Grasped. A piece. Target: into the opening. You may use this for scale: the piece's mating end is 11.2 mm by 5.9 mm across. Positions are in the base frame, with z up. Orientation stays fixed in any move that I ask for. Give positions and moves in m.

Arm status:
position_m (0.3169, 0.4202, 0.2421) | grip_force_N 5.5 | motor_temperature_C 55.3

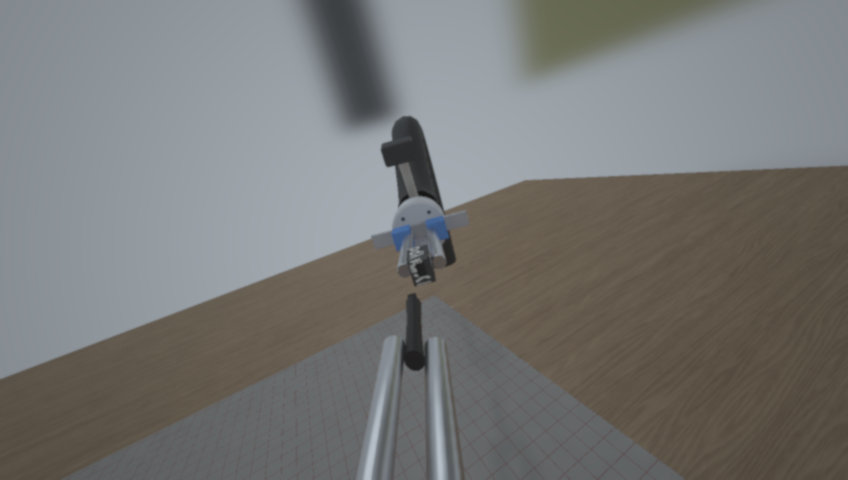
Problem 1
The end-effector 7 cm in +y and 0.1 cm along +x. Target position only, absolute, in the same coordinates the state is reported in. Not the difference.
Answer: (0.3179, 0.4902, 0.2421)

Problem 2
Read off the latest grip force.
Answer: 5.5 N
